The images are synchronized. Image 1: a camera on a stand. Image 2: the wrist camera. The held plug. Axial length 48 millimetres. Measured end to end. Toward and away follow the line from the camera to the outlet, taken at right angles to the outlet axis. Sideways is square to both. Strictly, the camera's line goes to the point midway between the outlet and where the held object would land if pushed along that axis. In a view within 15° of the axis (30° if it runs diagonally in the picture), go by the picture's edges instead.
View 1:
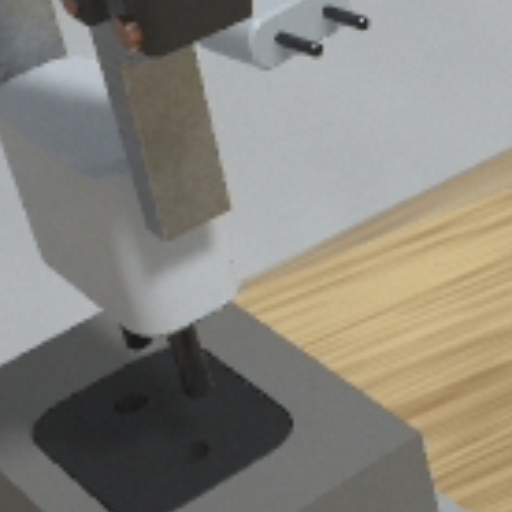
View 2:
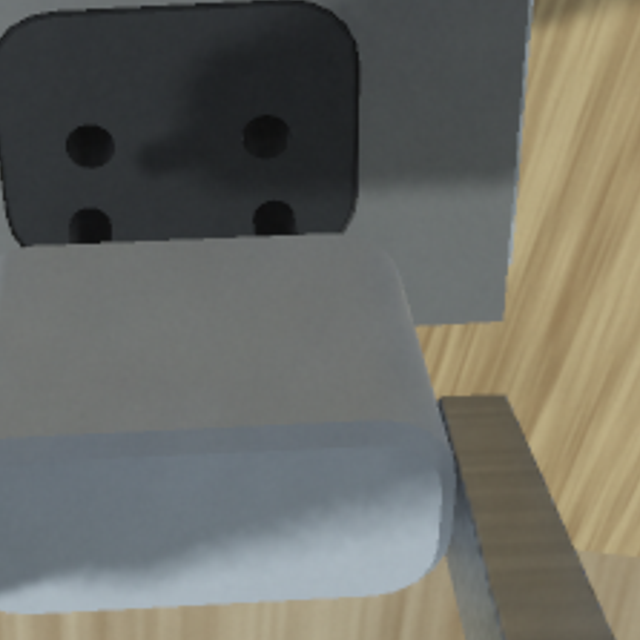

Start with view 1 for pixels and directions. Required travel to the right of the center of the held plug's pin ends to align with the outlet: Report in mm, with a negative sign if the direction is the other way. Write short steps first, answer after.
Leading end at [169, 366], outlet at [161, 427]
Gap along the axis ≈ 9.5 mm
Pushed straight in, it lands at [183, 413]
Its miss has a component of 25.7 px to the right
Scale that way ≈ 6.56 px/mm
Offset = 25.7 / 6.56 = 3.9 mm
Final answer: -3.9
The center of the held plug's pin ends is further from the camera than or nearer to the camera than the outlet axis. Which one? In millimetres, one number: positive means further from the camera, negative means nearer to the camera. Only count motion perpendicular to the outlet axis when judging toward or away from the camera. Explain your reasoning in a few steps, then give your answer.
View 1: leading end at [169, 366], outlet at [161, 427]
View 2: leading end at [182, 219], outlet at [178, 142]
Let g be the gap along the axis, d the offset away from view 1's camera, and s the offset to the right in view 1
s ≈ 3.9 mm
In view 1 it looks 8.5 mm out along the axis: 0.81 g + 0.58 d = 8.5
In view 2 it looks 0.1 mm across the axis (right is positive): 0.94 d - 0.33 s = 0.1
Solving: g = 9.4 mm, d = 1.5 mm
Final answer: 1.5
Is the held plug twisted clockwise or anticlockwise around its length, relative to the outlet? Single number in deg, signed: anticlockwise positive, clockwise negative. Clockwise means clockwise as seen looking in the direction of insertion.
-1
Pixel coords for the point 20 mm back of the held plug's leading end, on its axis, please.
[136, 263]
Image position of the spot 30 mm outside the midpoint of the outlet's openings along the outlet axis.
[112, 272]
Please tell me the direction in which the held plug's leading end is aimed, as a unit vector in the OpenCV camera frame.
[0.13, 0.86, 0.50]
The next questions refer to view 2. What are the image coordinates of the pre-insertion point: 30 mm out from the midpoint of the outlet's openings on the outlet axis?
[184, 295]
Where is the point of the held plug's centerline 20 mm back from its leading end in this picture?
[188, 328]
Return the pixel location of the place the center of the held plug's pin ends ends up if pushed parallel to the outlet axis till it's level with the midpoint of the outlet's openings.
[180, 175]
